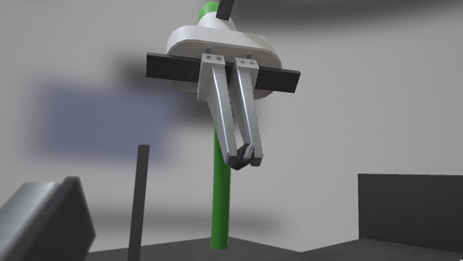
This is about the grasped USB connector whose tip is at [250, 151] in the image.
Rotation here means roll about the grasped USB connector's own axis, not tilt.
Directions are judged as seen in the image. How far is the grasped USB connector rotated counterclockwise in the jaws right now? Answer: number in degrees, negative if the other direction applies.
-19
